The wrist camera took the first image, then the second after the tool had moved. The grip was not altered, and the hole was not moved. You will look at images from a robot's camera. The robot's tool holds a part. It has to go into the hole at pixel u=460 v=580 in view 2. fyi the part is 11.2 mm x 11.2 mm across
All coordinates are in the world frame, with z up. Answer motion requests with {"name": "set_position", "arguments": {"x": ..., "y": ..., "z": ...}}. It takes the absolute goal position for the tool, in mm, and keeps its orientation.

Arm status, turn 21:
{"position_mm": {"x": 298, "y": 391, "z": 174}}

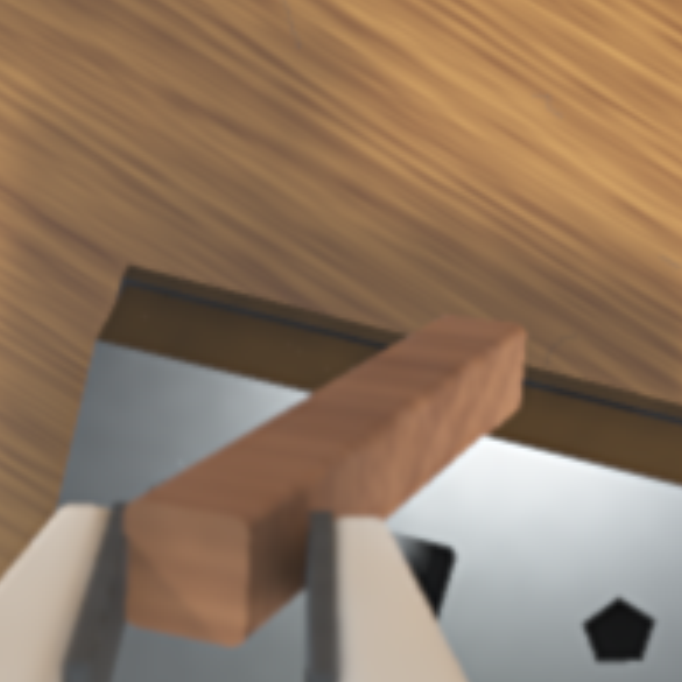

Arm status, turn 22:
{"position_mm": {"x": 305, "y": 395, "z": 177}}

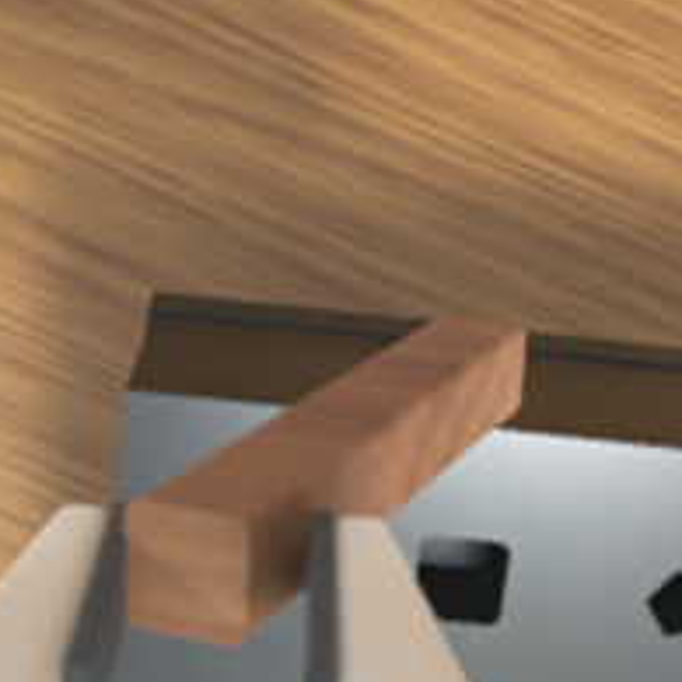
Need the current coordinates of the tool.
{"x": 305, "y": 395, "z": 177}
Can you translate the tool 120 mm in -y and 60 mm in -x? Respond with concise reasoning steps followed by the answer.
Now at {"x": 305, "y": 395, "z": 177}
Move by {"x": -60, "y": -120, "z": 0}
x: 305 - 60 = 245
y: 395 - 120 = 275
z: 177 + 0 = 177
So: {"name": "set_position", "arguments": {"x": 245, "y": 275, "z": 177}}
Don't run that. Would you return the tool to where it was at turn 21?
{"name": "set_position", "arguments": {"x": 298, "y": 391, "z": 174}}
